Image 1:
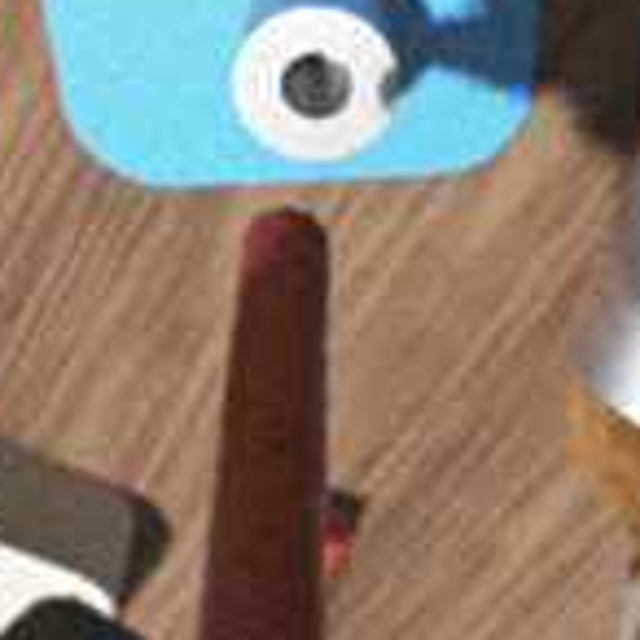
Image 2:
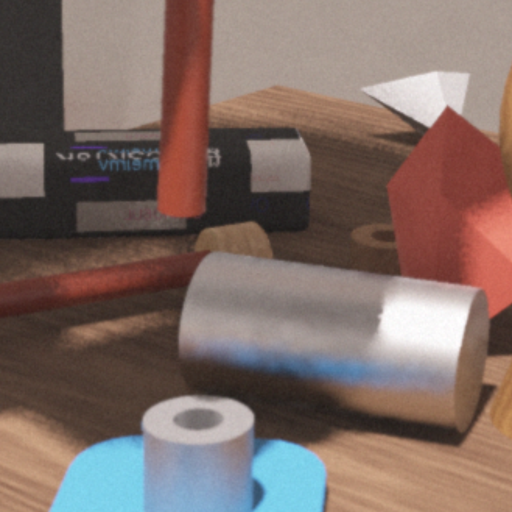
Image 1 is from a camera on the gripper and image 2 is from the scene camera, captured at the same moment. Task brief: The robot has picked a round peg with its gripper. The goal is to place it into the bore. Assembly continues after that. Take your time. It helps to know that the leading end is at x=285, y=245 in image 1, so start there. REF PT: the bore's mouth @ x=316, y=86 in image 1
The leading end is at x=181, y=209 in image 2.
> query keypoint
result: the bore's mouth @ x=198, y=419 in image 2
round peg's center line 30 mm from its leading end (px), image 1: x=266, y=542
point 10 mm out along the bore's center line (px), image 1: x=314, y=130
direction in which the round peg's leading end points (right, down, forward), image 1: [-0.01, -0.55, 0.84]
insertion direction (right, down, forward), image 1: [-0.01, -0.52, 0.86]
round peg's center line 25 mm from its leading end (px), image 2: x=188, y=42
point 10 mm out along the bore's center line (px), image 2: x=198, y=359
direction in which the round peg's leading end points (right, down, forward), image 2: [-0.09, 0.95, 0.30]
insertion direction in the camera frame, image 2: [-0.05, 0.95, 0.30]
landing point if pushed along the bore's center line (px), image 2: x=181, y=423
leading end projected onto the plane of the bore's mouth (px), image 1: x=298, y=65
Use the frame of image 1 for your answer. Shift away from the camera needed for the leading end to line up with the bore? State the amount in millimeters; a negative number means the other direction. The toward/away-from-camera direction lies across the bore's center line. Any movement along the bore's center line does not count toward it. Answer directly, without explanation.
2.2
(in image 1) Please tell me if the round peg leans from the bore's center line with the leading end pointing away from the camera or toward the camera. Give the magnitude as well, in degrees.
toward, 2°
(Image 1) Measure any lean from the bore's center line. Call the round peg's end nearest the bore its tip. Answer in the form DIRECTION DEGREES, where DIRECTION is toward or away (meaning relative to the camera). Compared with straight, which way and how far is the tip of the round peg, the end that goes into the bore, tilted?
toward 2
